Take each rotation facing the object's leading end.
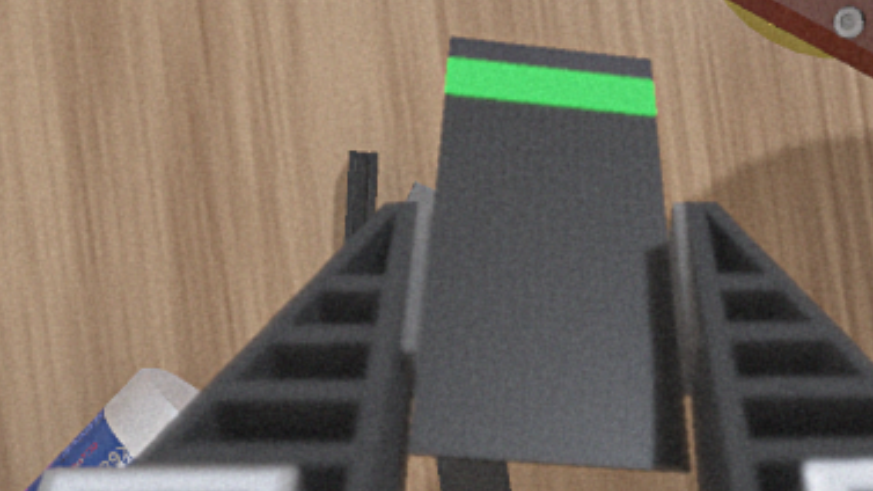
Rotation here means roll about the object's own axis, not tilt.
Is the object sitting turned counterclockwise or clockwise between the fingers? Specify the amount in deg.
Counterclockwise, 8°
